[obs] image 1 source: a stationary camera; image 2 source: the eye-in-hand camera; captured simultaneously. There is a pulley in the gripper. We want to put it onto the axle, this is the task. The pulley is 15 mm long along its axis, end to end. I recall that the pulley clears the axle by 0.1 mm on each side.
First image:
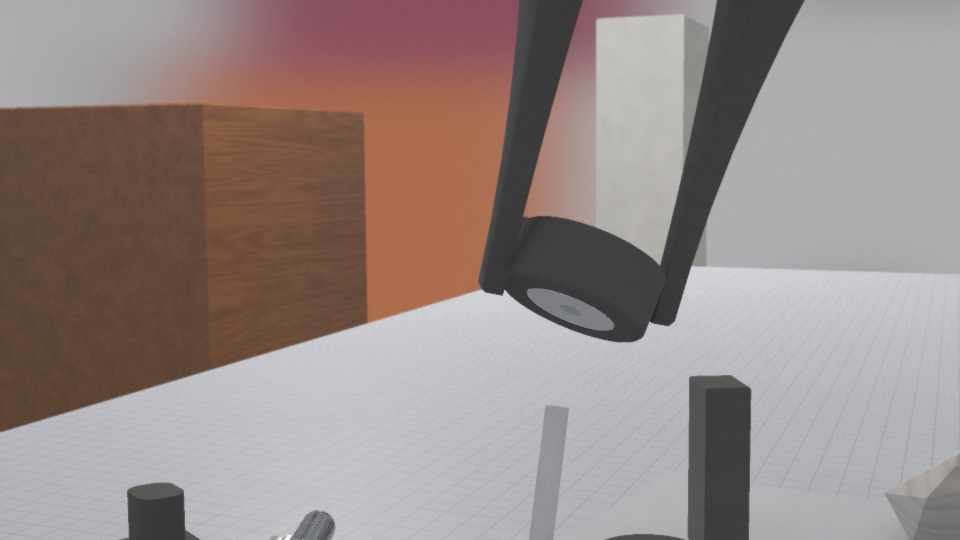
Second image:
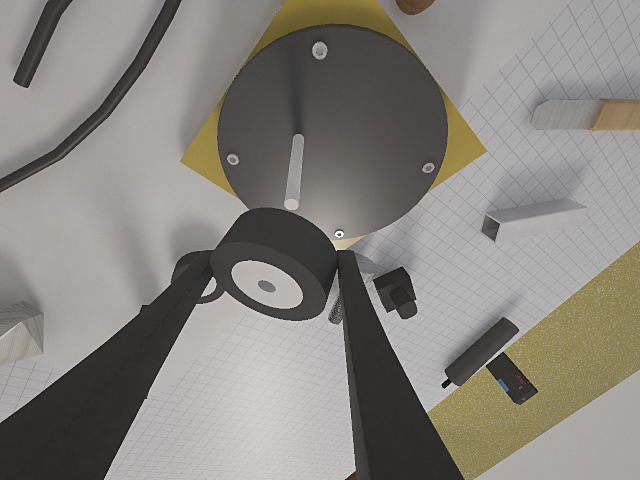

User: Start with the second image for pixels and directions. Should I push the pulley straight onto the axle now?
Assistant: Not yet. Tilt the pulley's tail end 16 degrees right and 3 degrees closer to the camera, pivoting on its leading end. Shift the pulley 1 mm closer to the camera. Then guide it straight on.
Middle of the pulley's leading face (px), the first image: [570, 310]
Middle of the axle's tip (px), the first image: [557, 407]
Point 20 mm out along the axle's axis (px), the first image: [567, 321]
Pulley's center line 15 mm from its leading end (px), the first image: [593, 253]
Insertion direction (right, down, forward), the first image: [-0.13, 0.97, -0.18]
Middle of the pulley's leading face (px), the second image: [285, 249]
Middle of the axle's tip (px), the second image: [291, 204]
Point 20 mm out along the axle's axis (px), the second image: [287, 242]
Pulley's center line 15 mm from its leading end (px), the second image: [266, 286]
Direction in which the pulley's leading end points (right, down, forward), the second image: [0.28, -0.69, 0.67]
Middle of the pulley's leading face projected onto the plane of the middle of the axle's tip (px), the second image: [290, 206]
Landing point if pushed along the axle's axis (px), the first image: [558, 407]
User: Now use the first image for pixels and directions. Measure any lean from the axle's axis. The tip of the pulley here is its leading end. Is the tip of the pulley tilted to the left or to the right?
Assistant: The tip is tilted to the left.
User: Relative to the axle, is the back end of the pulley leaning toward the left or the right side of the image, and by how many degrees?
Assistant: Toward the right side, 15 degrees
